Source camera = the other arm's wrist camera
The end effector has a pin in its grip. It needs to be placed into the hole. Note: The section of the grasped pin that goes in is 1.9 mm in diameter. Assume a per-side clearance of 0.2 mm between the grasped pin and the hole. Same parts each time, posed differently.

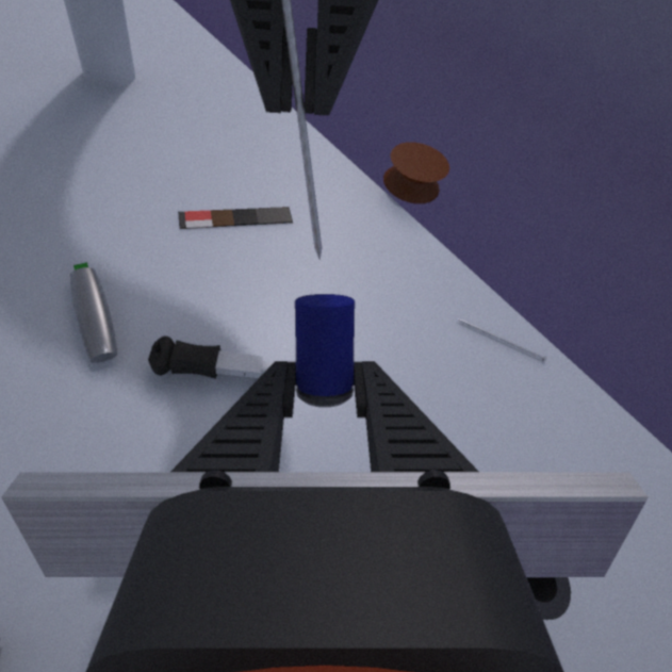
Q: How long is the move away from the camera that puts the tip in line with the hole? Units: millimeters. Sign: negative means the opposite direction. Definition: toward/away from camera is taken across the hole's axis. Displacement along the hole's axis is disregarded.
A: 0.1
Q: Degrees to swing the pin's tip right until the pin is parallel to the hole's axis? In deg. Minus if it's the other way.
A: -7
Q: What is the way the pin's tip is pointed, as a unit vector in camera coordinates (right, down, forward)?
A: [0.13, 0.95, 0.27]

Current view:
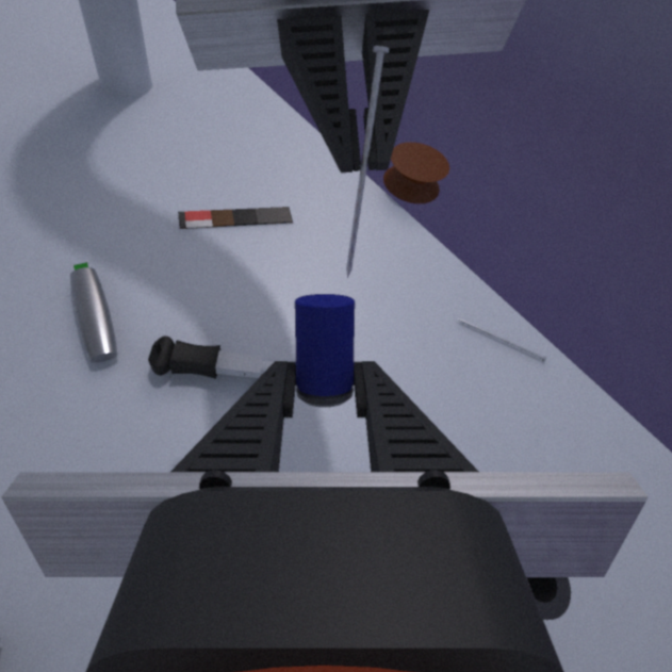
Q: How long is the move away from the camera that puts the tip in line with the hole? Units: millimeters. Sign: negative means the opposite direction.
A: -33.7
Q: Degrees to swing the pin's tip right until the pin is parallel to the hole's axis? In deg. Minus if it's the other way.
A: 7
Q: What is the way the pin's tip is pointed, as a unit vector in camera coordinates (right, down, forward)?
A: [-0.12, 0.90, 0.42]

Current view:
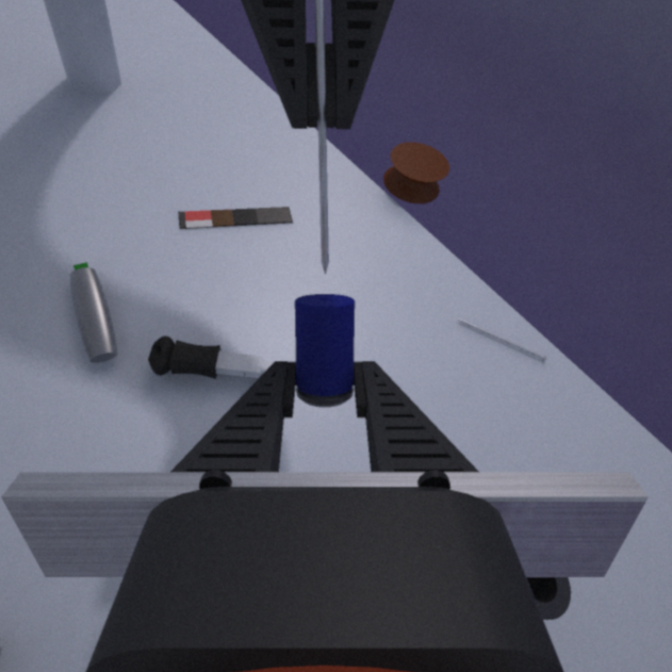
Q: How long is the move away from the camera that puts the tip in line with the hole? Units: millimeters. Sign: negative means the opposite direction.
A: 1.3
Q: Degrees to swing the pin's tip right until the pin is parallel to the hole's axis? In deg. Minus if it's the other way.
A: -1
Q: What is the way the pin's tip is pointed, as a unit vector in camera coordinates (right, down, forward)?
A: [0.02, 0.97, 0.23]

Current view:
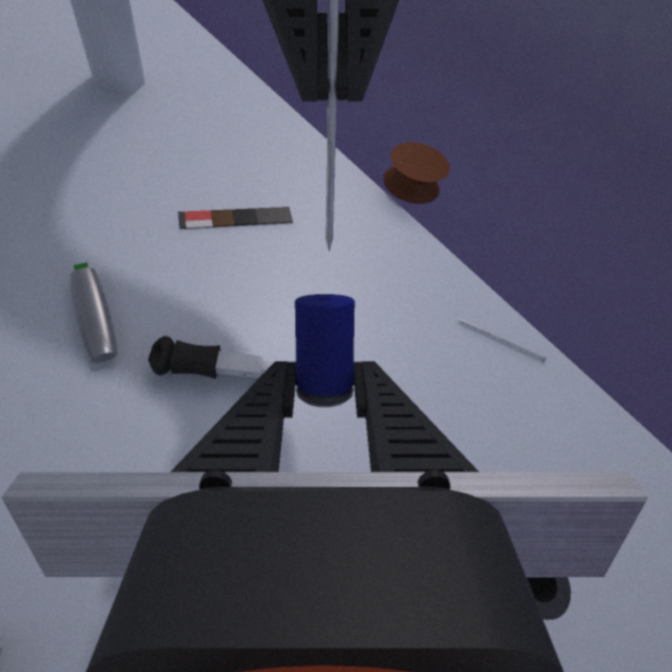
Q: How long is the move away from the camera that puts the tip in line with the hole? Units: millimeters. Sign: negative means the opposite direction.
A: 0.0
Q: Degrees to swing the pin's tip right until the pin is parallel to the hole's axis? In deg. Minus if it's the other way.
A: 1
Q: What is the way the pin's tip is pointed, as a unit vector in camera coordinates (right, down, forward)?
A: [-0.02, 0.95, 0.32]

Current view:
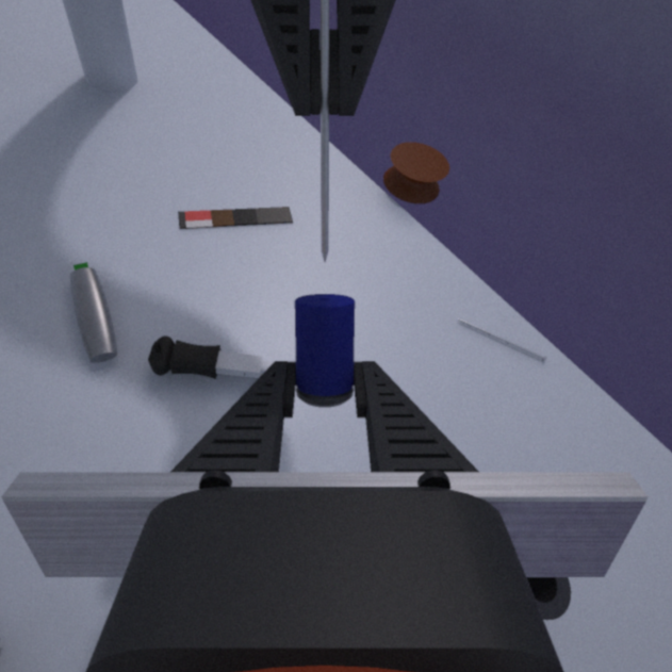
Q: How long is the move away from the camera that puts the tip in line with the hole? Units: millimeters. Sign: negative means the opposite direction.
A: 0.0
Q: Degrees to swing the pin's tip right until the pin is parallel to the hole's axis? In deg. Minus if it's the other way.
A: 0
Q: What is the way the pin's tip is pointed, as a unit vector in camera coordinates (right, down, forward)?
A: [0.00, 0.96, 0.27]

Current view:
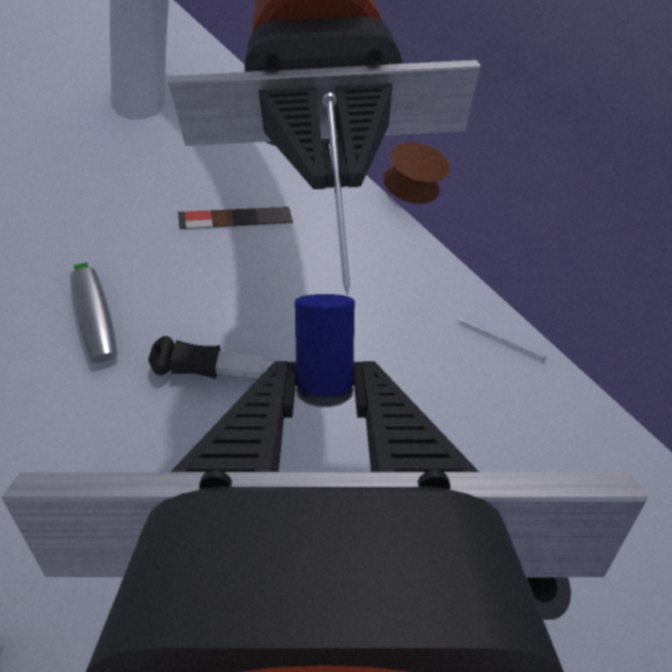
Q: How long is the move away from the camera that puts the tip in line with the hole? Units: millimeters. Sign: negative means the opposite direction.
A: -1.9
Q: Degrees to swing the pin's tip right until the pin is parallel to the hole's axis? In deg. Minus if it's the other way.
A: -5
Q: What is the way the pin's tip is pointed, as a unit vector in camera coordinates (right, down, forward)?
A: [0.07, 0.95, -0.31]

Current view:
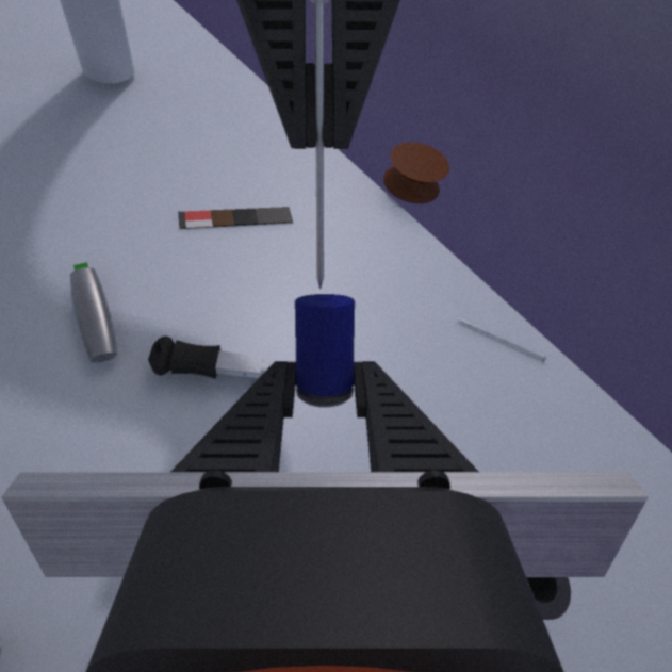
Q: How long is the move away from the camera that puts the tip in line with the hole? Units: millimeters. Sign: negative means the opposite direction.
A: -1.3
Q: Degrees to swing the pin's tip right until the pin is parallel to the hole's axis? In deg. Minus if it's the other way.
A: 0
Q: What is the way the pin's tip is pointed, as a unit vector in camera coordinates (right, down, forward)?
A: [0.00, 0.96, 0.27]
